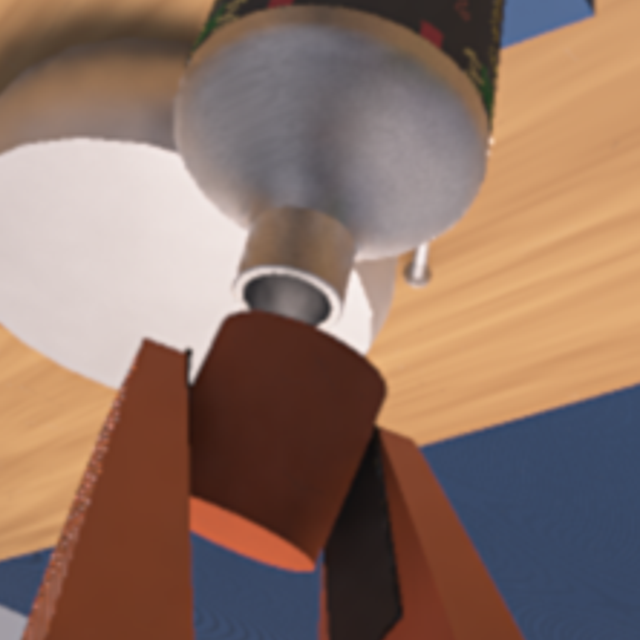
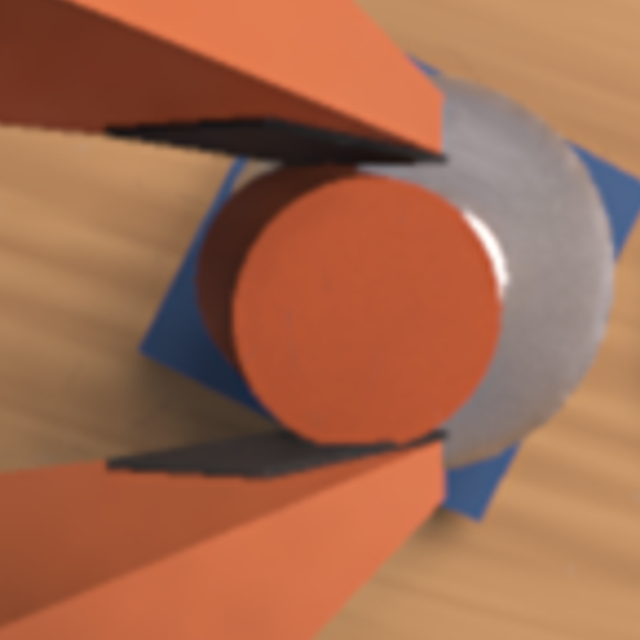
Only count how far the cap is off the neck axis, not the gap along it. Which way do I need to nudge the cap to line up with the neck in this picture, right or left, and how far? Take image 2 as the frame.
Right, 11.3 mm
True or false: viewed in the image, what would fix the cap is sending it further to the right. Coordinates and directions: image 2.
True
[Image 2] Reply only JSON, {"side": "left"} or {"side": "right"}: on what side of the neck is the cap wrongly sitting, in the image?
{"side": "left"}
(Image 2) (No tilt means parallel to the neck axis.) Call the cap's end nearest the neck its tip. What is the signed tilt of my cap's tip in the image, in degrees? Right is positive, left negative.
-13°
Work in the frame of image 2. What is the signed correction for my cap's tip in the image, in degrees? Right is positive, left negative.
13°
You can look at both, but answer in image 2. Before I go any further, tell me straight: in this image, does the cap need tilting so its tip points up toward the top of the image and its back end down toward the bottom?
No
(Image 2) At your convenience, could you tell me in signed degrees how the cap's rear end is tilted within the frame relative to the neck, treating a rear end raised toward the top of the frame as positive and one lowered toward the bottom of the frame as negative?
-7°
